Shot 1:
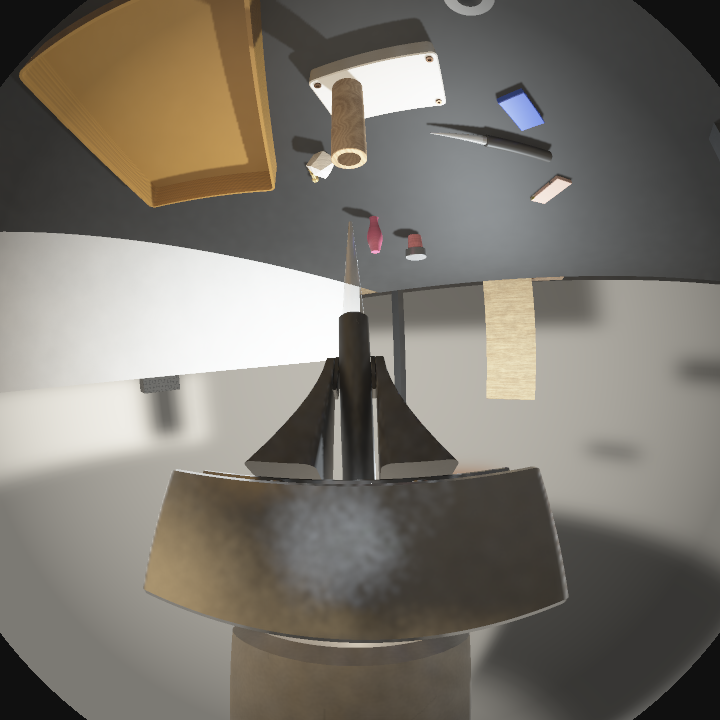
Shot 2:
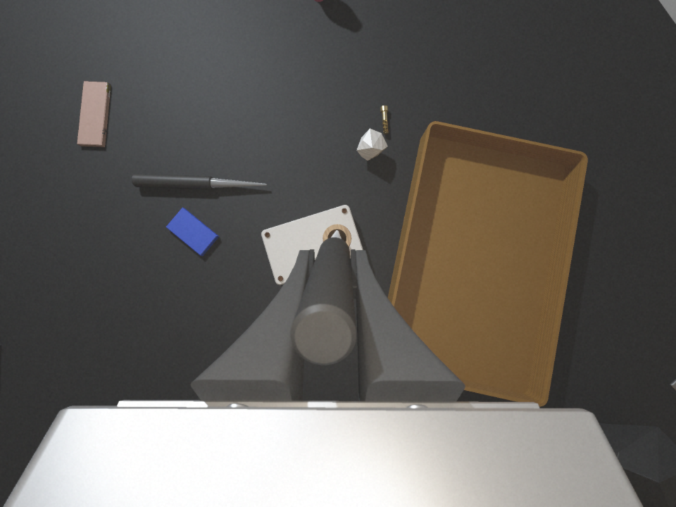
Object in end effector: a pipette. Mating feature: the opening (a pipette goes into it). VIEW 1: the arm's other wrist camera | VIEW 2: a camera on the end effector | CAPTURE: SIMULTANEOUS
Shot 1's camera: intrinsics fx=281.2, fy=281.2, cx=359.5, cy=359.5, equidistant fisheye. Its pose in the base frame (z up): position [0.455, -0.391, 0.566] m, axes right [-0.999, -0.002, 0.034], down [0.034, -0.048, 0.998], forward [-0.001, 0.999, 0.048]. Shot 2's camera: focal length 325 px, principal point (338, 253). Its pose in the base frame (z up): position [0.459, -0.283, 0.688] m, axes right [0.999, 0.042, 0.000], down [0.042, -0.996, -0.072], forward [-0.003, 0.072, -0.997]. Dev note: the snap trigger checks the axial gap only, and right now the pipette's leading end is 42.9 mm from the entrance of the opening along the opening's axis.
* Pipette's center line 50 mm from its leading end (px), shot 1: (353, 310)
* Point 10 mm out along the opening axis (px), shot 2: (337, 236)
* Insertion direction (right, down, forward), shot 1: [-0.03, -1.00, -0.05]
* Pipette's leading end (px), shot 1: (350, 222)
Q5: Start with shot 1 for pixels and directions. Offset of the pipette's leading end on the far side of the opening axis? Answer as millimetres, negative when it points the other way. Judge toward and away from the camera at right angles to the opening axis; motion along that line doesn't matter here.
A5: -1.5
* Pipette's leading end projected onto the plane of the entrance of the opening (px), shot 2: (337, 240)
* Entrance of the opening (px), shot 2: (337, 238)
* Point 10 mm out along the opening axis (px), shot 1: (349, 172)
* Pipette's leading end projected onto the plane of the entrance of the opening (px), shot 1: (348, 157)
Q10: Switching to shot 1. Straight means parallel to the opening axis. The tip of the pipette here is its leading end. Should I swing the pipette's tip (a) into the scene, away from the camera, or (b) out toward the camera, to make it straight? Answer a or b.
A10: b
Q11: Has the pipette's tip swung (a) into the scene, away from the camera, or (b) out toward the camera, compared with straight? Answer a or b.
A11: a
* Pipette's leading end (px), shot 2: (337, 232)
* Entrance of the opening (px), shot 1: (349, 159)
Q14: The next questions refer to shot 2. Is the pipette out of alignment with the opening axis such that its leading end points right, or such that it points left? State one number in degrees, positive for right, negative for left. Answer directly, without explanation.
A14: 1
